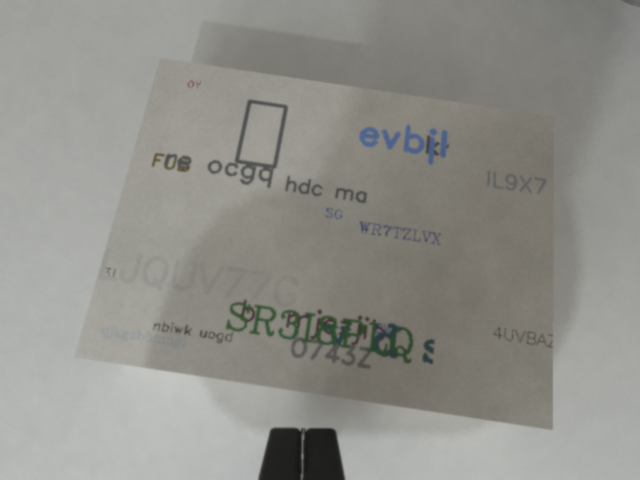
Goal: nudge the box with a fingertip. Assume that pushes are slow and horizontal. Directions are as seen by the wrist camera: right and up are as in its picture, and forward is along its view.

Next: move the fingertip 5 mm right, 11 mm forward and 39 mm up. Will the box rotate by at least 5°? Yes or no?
No
